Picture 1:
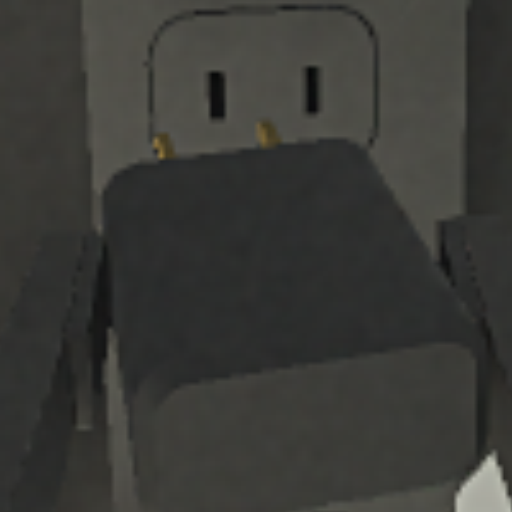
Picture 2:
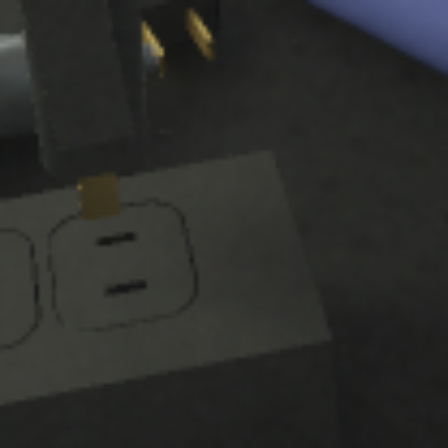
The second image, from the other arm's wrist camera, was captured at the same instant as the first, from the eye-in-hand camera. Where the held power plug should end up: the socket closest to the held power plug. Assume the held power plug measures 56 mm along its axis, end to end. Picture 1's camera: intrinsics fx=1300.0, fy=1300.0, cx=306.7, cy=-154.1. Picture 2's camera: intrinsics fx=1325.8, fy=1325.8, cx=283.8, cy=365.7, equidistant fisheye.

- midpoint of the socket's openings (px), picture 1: (264, 93)
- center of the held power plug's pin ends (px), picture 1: (215, 149)
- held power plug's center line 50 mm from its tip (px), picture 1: (304, 390)
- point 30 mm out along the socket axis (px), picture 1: (283, 215)
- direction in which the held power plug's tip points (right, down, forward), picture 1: [-0.22, -0.20, 0.96]
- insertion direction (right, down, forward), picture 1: [-0.10, -0.27, 0.96]
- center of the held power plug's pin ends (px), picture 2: (97, 189)
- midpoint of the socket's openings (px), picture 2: (121, 263)
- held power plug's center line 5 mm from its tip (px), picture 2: (94, 168)
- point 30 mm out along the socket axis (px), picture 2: (92, 123)
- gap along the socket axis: 11 mm
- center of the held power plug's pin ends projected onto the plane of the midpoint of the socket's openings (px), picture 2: (107, 238)
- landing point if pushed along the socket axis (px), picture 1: (212, 107)
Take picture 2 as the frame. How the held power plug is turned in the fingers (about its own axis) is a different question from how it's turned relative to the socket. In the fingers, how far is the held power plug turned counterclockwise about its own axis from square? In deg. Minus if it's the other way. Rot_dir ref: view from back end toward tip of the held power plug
+1
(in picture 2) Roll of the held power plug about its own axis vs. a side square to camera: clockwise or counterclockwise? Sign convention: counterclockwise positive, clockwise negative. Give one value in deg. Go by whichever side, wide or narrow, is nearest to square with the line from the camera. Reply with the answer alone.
+2
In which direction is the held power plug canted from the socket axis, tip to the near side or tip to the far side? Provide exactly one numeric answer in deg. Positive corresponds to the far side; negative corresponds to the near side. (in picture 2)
+7
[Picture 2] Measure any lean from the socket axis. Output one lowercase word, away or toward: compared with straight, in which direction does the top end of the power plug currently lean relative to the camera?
toward
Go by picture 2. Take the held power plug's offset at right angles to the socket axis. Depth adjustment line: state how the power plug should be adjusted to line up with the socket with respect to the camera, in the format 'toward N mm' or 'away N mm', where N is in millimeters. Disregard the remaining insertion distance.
toward 7 mm
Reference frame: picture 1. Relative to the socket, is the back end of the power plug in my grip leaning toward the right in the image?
Yes
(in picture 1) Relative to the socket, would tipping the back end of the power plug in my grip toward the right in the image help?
No
